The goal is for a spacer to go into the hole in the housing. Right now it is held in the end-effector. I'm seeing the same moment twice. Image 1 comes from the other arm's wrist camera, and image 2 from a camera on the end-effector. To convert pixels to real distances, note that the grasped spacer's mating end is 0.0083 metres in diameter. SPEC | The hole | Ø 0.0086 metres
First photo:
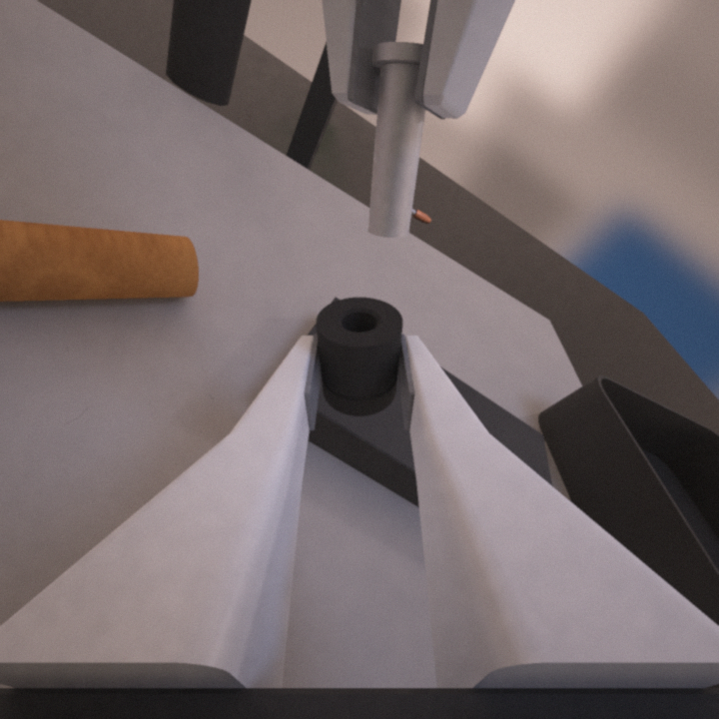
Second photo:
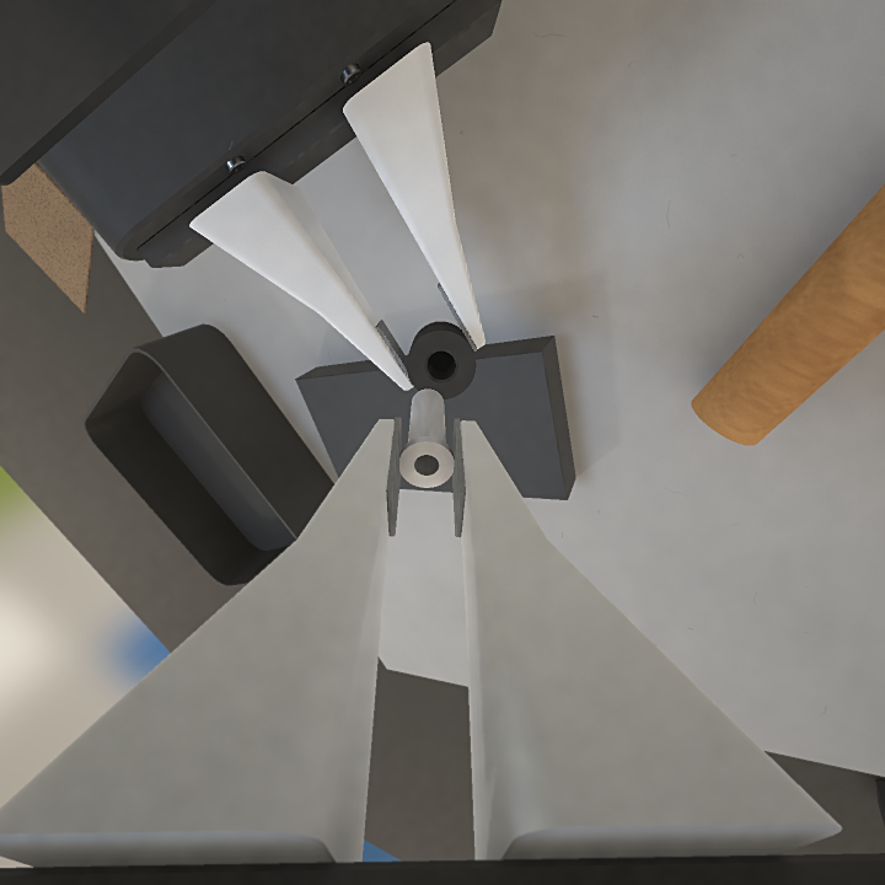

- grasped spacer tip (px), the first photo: [388, 232]
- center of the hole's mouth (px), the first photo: [359, 319]
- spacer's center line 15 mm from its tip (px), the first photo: [397, 146]
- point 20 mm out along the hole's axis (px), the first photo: [359, 235]
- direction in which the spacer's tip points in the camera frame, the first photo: [-0.07, 0.83, 0.55]
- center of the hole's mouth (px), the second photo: [441, 366]
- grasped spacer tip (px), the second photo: [427, 403]
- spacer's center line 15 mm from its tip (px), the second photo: [427, 432]
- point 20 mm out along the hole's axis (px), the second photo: [441, 383]
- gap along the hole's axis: 19.6 mm
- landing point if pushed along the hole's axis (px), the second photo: [429, 384]
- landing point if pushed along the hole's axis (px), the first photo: [383, 312]

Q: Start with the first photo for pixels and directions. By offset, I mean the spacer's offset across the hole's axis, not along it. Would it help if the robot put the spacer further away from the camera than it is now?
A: No

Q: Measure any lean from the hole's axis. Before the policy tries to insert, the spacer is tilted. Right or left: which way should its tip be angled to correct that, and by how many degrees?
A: Right, 3 degrees

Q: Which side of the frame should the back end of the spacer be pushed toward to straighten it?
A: Left

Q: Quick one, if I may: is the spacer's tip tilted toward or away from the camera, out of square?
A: Toward

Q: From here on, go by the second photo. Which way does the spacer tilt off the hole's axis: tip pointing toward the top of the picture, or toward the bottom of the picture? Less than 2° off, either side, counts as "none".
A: up
